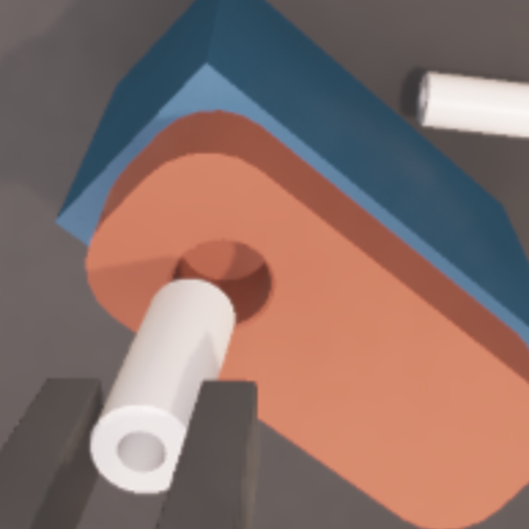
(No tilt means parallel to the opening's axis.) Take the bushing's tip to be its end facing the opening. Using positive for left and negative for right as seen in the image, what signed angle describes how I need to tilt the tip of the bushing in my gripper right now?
7°
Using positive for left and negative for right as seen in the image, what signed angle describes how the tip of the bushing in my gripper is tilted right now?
-7°
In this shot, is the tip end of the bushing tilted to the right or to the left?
It's tilted to the right.
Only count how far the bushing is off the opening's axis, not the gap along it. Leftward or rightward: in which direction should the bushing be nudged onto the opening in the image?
Rightward
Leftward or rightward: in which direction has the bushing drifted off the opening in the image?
Leftward
